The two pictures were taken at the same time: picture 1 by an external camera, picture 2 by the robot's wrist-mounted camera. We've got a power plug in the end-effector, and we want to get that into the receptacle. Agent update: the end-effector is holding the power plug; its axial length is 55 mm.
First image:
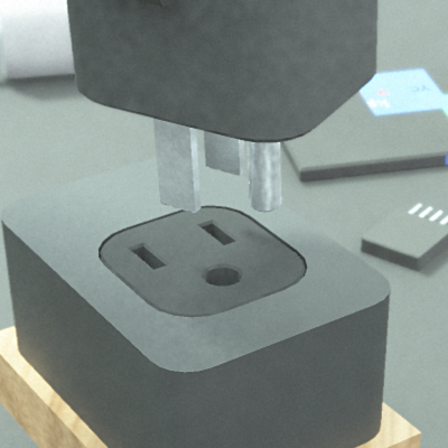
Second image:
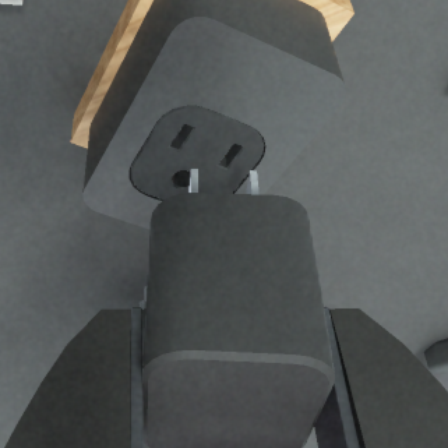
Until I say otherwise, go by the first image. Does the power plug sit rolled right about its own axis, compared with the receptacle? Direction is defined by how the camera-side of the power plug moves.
Yes

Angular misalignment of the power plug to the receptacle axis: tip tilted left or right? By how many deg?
Right, 2°

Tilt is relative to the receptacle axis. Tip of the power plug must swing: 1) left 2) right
1

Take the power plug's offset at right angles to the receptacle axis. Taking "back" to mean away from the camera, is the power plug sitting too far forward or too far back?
too far back

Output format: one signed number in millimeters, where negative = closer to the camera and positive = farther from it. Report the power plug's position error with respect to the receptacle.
3
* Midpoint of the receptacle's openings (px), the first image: [201, 258]
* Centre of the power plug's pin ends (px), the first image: [232, 196]
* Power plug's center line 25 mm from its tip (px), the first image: [224, 39]
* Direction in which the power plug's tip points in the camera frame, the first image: [0.05, 0.78, 0.63]
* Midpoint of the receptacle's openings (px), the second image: [195, 163]
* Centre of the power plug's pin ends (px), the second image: [219, 196]
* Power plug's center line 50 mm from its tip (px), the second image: [228, 390]
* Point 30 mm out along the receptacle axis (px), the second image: [200, 262]
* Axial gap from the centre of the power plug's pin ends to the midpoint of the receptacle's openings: 9 mm
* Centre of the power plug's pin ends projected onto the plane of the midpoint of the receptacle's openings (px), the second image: [217, 170]
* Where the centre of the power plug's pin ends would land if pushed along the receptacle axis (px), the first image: [232, 246]

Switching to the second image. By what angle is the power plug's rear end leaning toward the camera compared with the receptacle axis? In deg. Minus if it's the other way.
1
